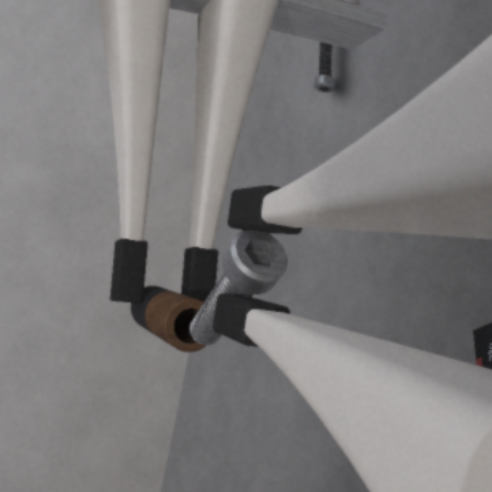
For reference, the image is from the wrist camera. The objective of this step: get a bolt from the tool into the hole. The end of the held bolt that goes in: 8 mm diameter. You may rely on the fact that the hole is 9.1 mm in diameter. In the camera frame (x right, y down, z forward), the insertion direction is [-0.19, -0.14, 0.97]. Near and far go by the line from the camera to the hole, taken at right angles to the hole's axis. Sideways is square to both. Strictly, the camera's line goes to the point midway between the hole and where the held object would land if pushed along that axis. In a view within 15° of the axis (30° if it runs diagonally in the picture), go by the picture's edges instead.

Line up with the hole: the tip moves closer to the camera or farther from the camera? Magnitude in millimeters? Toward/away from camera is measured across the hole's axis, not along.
Closer, 1.3 mm

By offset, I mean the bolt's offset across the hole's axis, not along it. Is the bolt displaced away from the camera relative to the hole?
Yes

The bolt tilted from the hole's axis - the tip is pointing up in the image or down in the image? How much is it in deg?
Down, 32°

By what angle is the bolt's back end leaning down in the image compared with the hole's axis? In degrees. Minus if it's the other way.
-32

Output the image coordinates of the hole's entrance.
[190, 326]

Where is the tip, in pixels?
[204, 331]

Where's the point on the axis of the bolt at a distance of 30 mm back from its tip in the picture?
[250, 267]

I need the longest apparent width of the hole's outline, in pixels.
36 px

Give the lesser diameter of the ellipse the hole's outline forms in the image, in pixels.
34 px

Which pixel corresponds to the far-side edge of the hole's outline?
[206, 333]

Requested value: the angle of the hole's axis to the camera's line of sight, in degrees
19°

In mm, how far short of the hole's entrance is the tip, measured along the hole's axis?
7.1 mm

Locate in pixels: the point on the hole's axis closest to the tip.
[199, 330]

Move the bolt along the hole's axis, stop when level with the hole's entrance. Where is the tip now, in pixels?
[195, 327]

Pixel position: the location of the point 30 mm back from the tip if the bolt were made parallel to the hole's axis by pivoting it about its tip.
[249, 352]
